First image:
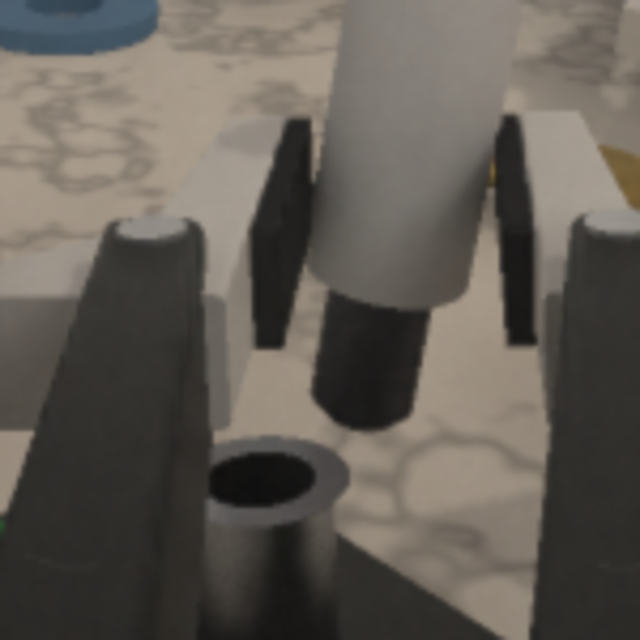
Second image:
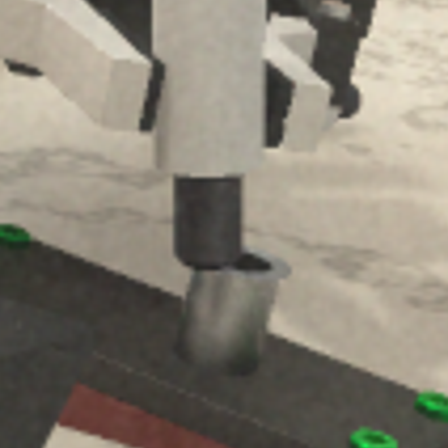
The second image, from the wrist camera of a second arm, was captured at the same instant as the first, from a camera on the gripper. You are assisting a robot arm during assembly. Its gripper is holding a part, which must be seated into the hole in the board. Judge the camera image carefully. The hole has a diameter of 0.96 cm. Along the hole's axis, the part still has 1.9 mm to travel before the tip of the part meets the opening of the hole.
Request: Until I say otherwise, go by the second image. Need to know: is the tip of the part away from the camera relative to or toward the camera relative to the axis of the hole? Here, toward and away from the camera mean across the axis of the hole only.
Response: toward
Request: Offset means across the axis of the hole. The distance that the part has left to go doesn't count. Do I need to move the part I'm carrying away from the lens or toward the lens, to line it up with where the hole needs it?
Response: I need to move it away from the lens.
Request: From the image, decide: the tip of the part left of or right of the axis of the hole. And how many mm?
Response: left, 4.1 mm
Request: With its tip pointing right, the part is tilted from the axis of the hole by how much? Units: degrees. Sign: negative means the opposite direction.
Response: +12
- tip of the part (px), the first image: (359, 412)
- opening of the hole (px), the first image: (259, 479)
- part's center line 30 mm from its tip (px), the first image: (417, 94)
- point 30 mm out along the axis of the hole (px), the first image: (242, 133)
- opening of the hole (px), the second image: (239, 260)
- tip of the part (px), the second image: (208, 263)
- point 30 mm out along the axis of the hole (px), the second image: (289, 50)
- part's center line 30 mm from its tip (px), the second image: (208, 40)
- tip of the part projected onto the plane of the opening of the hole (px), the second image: (205, 276)
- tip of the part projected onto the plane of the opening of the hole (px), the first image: (360, 432)
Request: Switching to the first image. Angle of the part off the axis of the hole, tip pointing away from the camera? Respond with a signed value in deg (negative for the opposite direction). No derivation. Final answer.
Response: +5
